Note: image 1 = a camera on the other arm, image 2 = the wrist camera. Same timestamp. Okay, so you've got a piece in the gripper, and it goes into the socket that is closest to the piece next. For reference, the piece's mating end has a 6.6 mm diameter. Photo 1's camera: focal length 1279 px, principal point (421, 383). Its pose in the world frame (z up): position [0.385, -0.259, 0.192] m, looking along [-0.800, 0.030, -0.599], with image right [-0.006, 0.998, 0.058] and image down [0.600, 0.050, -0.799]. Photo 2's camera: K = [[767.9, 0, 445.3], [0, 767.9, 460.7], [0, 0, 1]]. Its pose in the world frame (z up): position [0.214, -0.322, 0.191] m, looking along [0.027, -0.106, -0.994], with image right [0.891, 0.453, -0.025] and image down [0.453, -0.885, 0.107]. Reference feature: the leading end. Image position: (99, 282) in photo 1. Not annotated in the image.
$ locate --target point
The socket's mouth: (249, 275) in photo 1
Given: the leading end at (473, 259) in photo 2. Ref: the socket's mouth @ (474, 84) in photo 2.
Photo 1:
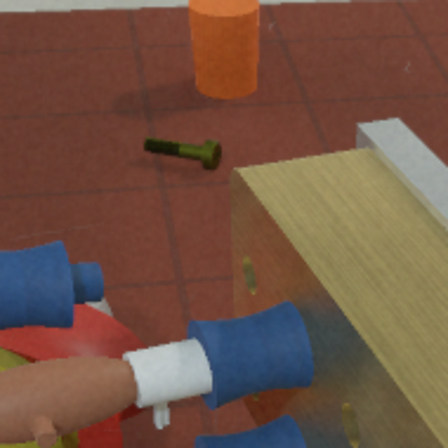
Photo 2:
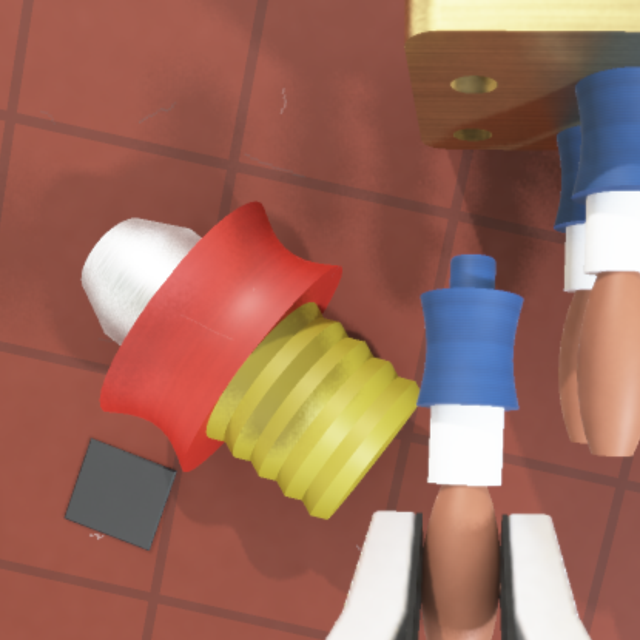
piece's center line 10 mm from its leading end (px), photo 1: (37, 287)
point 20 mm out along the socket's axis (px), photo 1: (137, 297)
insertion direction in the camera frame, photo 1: [0.90, -0.22, 0.38]
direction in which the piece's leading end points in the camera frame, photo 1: [0.90, -0.12, 0.42]
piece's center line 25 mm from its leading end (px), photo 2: (466, 431)
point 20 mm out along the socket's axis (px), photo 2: (471, 223)
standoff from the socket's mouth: 26 mm
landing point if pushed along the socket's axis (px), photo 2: (477, 72)
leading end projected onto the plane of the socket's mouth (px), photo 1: (249, 253)

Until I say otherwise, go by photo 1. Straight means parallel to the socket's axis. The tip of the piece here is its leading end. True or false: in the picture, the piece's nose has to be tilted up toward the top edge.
True

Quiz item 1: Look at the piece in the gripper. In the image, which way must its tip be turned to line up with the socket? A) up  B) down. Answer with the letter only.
A

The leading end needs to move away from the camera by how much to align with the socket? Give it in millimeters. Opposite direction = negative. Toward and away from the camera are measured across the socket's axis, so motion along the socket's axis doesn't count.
3

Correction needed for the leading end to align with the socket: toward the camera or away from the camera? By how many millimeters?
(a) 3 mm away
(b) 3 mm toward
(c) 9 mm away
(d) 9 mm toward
a
